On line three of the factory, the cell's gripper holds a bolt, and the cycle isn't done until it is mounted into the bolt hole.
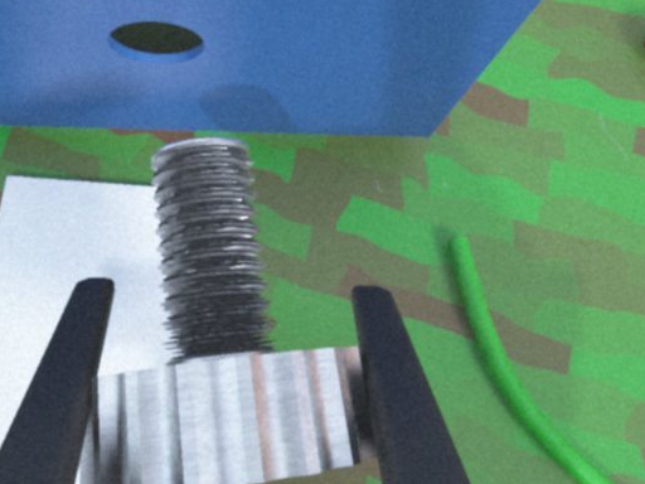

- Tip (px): [200, 152]
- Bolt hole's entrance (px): [156, 44]
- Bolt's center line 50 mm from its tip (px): [230, 449]
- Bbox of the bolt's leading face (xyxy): [154, 136, 246, 166]
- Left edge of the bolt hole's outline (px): [107, 41]
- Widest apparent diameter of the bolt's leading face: 93 px
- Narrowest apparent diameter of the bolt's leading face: 28 px
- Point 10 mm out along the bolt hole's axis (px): [152, 88]
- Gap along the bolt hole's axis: 23.0 mm
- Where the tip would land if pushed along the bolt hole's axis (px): [205, 45]
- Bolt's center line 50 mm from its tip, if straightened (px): [187, 451]

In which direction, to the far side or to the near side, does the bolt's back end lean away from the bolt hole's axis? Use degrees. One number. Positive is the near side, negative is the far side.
1

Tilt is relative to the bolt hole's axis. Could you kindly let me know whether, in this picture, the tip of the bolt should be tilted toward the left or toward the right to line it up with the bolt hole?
The tip should be tilted toward the right.

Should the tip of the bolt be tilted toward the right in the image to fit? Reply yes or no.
yes
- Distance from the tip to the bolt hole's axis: 10.2 mm
